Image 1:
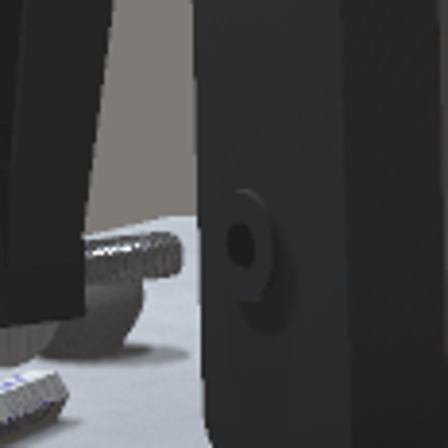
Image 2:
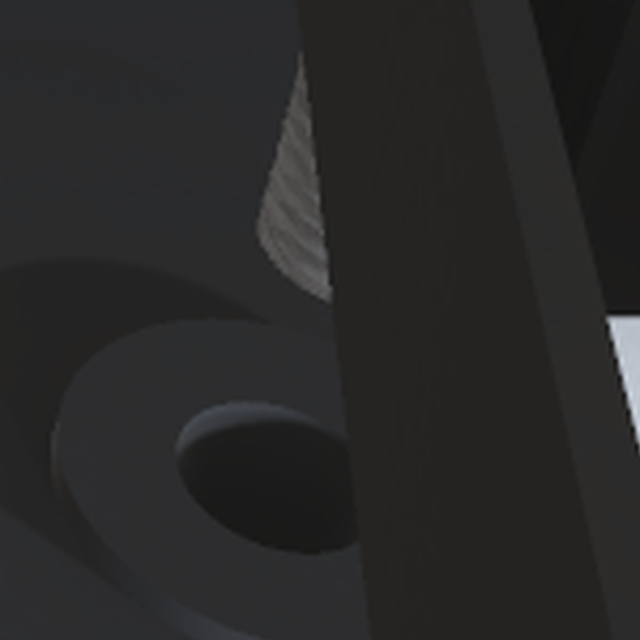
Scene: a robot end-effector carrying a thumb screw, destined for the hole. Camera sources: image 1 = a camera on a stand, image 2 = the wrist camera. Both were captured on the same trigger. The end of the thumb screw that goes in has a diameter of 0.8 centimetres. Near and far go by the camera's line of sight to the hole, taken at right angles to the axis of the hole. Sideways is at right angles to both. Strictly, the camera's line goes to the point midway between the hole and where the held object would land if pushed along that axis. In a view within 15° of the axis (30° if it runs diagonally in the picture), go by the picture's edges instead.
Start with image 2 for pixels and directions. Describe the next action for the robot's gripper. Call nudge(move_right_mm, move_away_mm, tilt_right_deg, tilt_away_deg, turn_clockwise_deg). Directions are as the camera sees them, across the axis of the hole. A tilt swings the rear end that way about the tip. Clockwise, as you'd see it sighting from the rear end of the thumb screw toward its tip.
nudge(-0.2, -0.1, 0, 0, 0)
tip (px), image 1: x=172, y=253
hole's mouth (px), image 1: x=240, y=246
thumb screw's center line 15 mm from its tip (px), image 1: x=97, y=262
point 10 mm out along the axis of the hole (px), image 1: x=192, y=251
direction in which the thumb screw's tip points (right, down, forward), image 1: [0.83, -0.04, 0.55]
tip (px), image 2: x=352, y=249
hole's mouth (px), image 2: x=277, y=476
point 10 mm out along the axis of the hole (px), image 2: x=327, y=314
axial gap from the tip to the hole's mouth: 14 mm
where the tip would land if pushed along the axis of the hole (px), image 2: x=282, y=476
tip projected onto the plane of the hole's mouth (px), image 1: x=240, y=245
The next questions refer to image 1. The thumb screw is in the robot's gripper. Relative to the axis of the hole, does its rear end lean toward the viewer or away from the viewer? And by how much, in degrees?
0.0 deg
